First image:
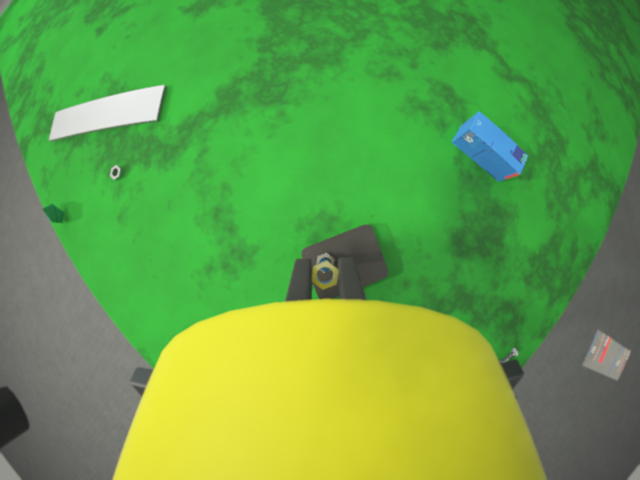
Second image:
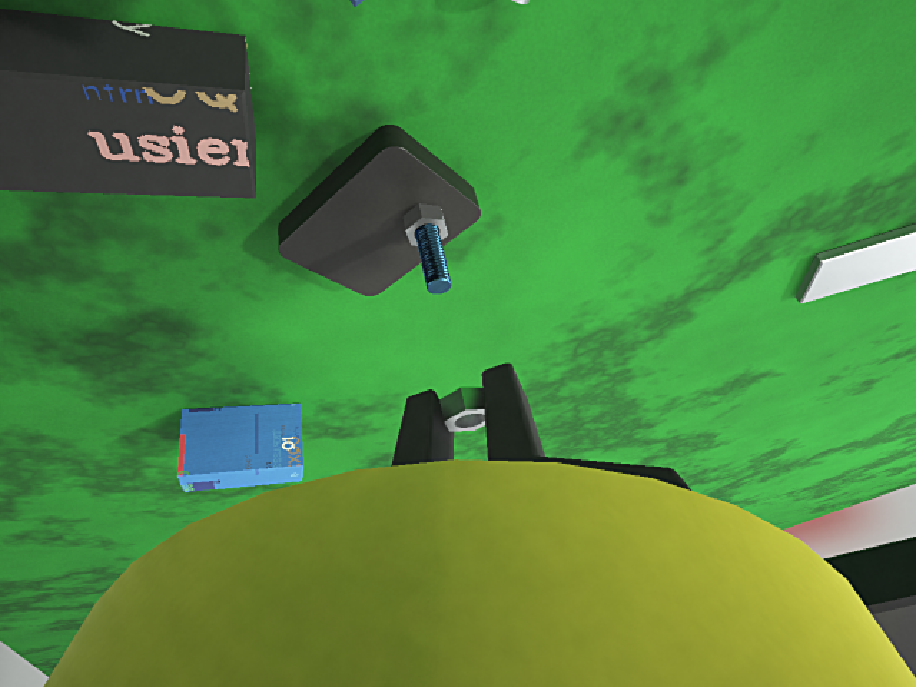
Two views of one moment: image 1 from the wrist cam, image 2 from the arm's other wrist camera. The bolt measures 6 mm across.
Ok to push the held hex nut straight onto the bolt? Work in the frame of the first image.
Yes. It's lined up and straight, so push it straight on.
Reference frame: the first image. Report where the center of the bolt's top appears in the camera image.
[325, 266]
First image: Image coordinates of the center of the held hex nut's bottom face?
[325, 273]
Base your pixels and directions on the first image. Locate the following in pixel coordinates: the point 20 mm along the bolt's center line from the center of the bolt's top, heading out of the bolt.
[325, 271]
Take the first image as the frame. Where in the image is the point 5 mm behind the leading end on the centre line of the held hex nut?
[325, 275]
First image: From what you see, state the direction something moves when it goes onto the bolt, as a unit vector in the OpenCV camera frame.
[0.02, -0.01, 1.00]
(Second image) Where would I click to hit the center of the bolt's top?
[439, 287]
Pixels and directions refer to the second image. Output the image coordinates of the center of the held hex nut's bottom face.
[465, 397]
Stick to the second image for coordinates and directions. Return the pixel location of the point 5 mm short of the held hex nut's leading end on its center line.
[470, 420]
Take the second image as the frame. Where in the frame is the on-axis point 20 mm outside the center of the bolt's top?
[455, 361]
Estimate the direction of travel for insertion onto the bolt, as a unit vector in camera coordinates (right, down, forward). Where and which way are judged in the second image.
[-0.19, -0.83, 0.52]
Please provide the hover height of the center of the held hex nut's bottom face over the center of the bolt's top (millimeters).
29
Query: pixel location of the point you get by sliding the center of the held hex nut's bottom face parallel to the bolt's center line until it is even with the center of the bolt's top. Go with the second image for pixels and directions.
[440, 286]
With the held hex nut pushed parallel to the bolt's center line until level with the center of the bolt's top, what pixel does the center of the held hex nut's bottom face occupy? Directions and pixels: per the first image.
[324, 266]
